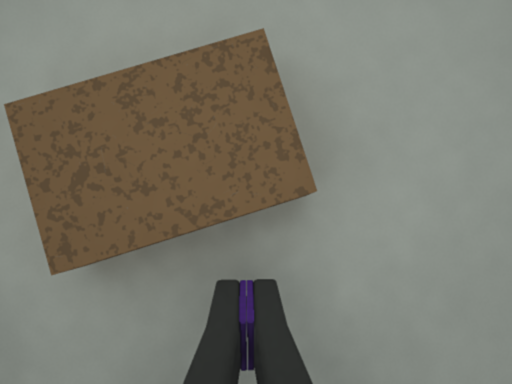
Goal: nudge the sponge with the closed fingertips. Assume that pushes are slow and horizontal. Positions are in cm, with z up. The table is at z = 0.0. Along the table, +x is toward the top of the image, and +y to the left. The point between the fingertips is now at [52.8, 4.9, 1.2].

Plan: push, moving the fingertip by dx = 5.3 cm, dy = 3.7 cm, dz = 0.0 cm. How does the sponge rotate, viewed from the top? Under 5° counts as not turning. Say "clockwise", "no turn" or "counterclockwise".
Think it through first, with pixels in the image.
The push goes from [246, 303] to [147, 159].
In the image, it goes mostly up.
The center of mass is at [168, 154].
The push's line passes left of the center of mass.
Pushing up, left of the center of mass, turns it clockwise.
Answer: clockwise

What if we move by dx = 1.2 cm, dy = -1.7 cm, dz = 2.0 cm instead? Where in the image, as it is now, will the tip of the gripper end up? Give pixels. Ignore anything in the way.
[300, 279]
